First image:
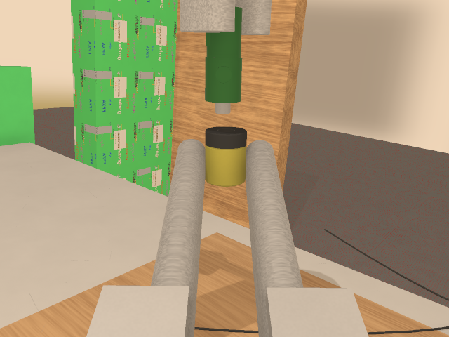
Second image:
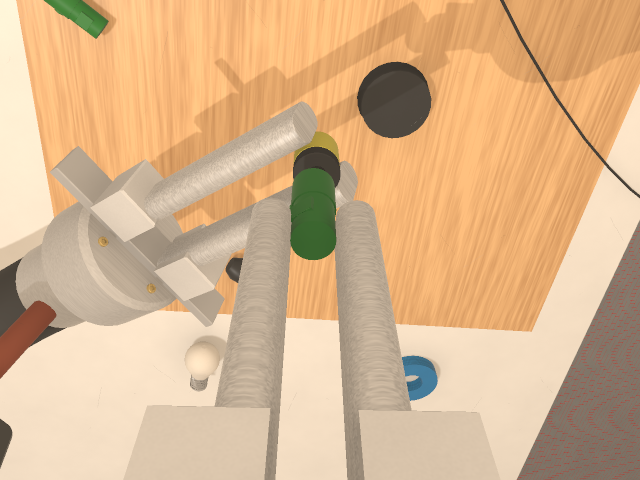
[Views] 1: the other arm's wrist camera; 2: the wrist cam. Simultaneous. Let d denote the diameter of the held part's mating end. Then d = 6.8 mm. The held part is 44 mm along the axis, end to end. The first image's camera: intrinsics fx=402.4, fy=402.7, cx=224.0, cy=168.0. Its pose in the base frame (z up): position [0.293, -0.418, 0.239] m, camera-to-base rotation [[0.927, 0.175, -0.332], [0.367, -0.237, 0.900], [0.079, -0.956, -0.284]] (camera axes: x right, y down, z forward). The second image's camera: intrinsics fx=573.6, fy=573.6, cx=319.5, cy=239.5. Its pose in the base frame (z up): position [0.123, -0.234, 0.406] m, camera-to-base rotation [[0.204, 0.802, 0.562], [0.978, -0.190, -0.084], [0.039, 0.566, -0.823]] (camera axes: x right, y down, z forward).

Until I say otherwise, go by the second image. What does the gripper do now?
Shift the held part 1.2 mm right and 1.2 mm away from the camera. Then guide it straight in.
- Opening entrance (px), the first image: x=226, y=130
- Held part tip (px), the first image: x=222, y=112
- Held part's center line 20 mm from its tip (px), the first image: x=223, y=66
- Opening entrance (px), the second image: x=316, y=175
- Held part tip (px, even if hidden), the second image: x=313, y=181
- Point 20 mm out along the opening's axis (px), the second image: x=316, y=198
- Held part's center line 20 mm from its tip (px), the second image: x=313, y=205
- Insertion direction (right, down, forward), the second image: [-0.01, -0.52, 0.85]
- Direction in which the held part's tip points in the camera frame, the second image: [-0.01, -0.52, 0.85]
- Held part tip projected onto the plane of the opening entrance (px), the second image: x=313, y=172
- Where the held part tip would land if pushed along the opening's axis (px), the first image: x=222, y=130
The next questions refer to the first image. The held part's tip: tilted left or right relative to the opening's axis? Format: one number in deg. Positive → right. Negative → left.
0.0
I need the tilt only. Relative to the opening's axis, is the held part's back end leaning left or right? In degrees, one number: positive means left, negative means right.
0.0
